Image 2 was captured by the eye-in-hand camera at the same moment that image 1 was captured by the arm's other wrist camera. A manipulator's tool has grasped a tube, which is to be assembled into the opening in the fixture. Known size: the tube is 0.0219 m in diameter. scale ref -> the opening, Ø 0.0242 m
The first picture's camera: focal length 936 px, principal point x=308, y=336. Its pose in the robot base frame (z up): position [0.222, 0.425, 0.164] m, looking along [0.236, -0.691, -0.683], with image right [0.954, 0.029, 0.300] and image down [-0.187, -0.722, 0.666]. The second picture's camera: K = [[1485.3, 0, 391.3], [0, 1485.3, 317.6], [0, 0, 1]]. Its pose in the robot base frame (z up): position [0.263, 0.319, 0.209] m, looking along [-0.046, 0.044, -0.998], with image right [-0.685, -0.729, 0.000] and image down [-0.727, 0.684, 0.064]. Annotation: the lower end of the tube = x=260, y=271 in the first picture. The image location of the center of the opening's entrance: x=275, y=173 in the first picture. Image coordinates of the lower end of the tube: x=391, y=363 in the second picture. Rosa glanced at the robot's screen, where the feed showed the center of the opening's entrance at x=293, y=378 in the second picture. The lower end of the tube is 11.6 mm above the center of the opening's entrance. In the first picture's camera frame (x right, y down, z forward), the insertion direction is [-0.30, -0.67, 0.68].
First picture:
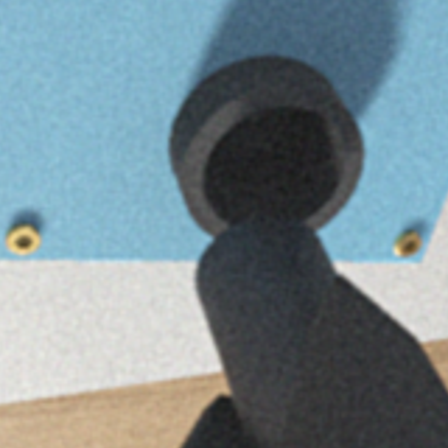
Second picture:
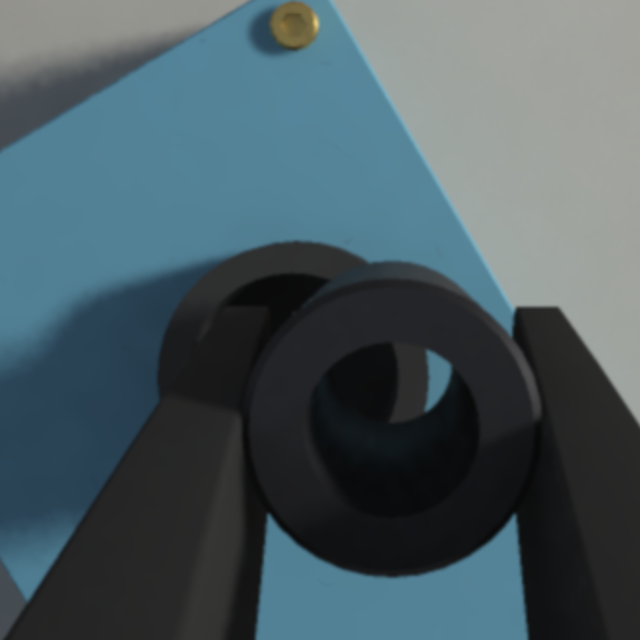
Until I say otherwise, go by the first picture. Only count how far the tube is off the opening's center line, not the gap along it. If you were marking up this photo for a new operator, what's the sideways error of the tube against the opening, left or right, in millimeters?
Left, 8.8 mm
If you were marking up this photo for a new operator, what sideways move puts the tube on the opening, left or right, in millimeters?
Right, 8.8 mm
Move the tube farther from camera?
No
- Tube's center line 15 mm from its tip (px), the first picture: x=287, y=333
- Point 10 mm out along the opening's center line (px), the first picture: x=292, y=208
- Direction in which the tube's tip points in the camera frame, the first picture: [-0.30, -0.67, 0.68]
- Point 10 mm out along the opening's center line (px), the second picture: x=286, y=388
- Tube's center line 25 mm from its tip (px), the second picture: x=391, y=389
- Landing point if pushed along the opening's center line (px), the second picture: x=391, y=353
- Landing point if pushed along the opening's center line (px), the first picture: x=242, y=228
